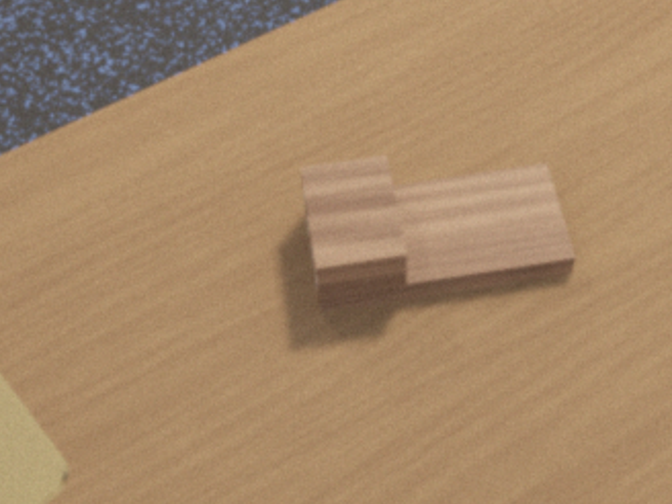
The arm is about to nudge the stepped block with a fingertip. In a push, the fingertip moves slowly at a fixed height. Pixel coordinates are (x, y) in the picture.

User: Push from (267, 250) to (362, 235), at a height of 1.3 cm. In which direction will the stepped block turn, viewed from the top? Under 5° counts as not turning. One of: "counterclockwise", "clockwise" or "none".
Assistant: none
